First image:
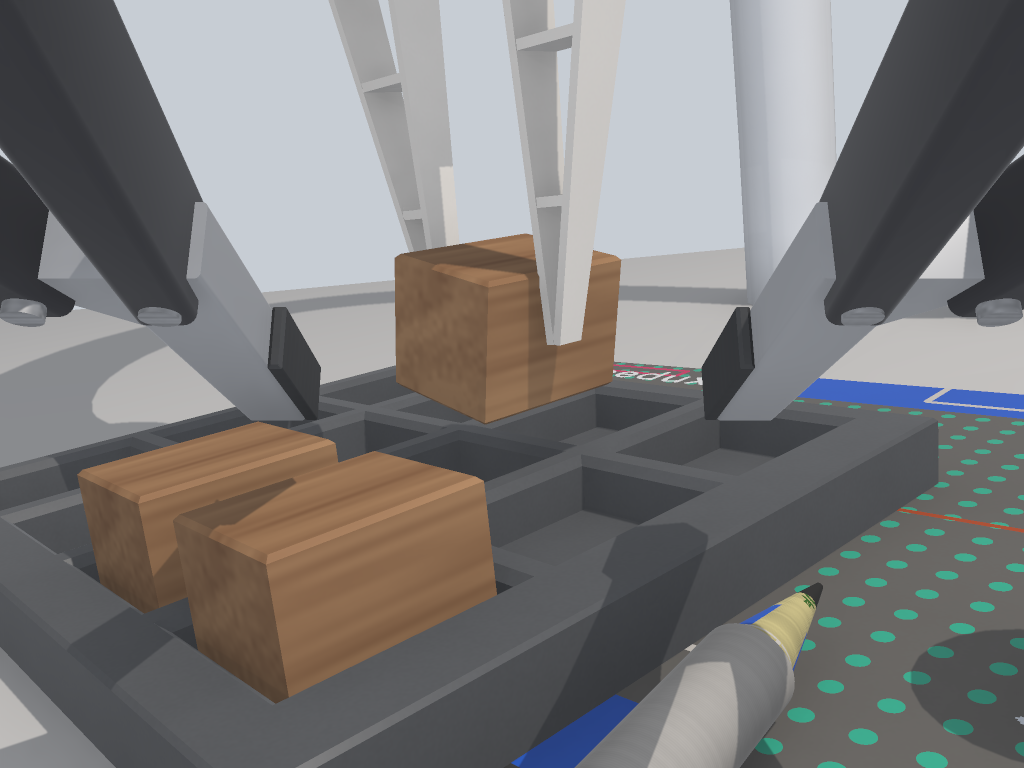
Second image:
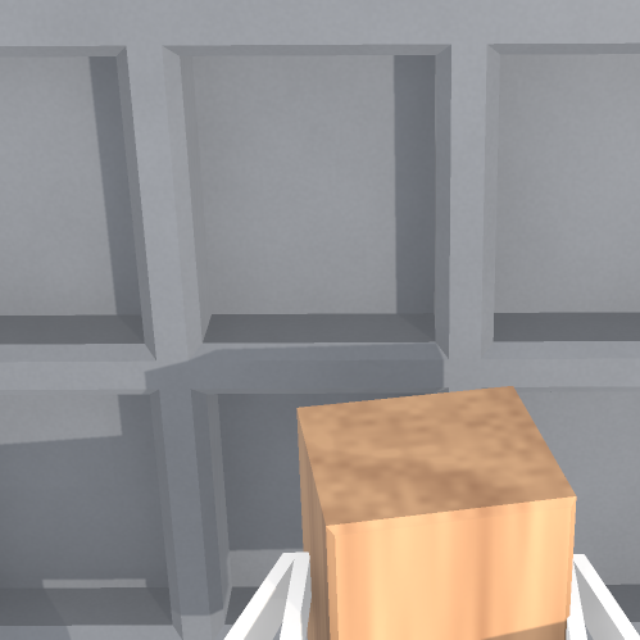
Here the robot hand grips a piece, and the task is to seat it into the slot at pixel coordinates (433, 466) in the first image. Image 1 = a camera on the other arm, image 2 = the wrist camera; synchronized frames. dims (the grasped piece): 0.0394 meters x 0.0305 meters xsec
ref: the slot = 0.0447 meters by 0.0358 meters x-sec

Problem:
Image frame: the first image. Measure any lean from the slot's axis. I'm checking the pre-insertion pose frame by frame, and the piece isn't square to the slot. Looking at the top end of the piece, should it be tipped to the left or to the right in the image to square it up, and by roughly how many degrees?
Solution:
To the left, about 7°

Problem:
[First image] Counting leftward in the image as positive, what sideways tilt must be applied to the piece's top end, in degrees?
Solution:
7°

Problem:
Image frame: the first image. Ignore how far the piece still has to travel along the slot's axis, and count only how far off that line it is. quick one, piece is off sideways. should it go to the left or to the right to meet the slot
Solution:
to the left

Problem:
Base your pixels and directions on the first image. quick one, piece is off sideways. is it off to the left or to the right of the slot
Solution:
to the right

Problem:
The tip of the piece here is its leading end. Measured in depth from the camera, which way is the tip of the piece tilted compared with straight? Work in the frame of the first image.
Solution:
Away from the camera

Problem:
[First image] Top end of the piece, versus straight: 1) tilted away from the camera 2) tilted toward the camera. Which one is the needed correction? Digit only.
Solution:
1

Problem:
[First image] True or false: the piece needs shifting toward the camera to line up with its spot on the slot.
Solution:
False

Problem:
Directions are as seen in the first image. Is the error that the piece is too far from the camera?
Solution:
No

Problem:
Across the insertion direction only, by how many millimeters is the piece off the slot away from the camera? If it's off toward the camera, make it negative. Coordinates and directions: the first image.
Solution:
-2.0 mm
